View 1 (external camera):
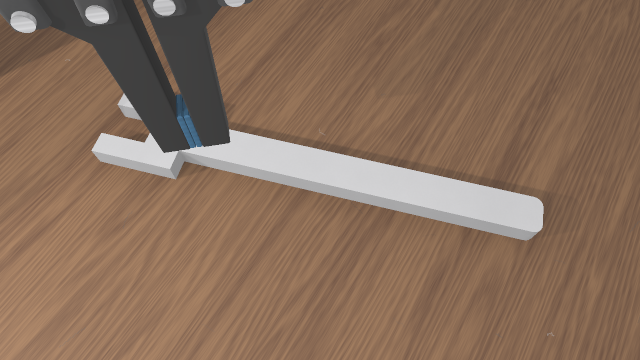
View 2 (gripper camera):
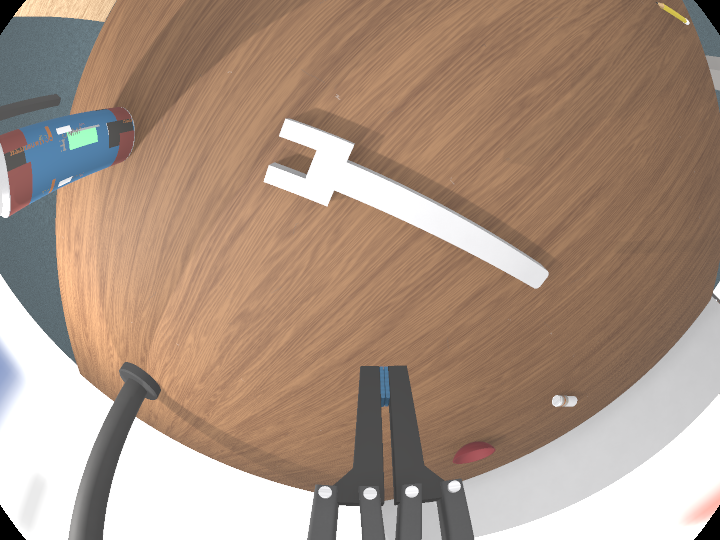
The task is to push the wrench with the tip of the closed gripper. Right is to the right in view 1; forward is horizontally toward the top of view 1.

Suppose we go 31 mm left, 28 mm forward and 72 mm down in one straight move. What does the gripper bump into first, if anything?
Nothing
